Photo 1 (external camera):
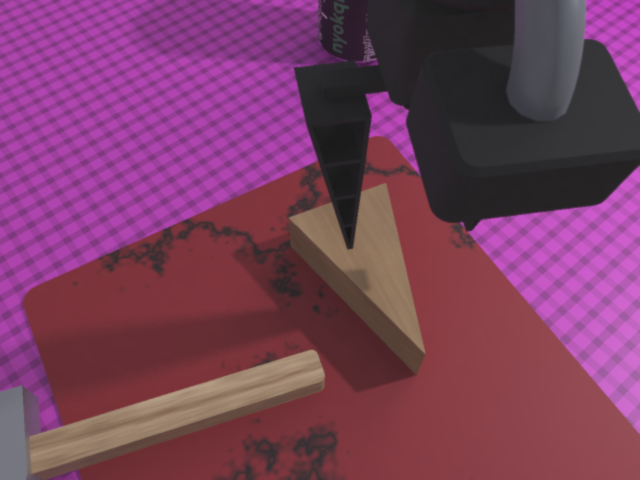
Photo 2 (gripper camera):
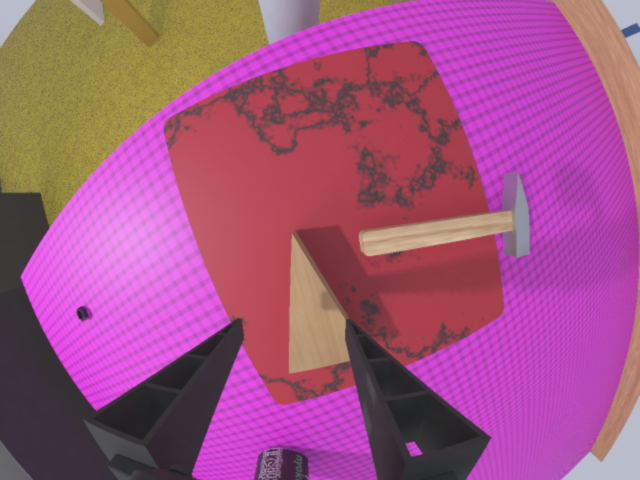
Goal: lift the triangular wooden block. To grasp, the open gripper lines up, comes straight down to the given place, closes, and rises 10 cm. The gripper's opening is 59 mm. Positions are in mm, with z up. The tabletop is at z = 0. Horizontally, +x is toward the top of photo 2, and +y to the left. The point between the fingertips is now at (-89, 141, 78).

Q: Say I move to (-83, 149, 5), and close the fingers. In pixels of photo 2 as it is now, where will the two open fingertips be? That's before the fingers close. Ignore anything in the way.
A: (255, 284) and (325, 285)

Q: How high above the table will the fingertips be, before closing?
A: 5 mm

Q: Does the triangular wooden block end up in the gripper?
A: No.

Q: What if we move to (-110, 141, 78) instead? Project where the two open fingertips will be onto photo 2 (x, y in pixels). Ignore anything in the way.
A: (246, 358) and (343, 359)

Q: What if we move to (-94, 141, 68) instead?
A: (247, 329) and (342, 329)

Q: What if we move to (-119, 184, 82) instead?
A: (186, 367) and (274, 375)

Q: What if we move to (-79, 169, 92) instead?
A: (188, 319) and (295, 325)
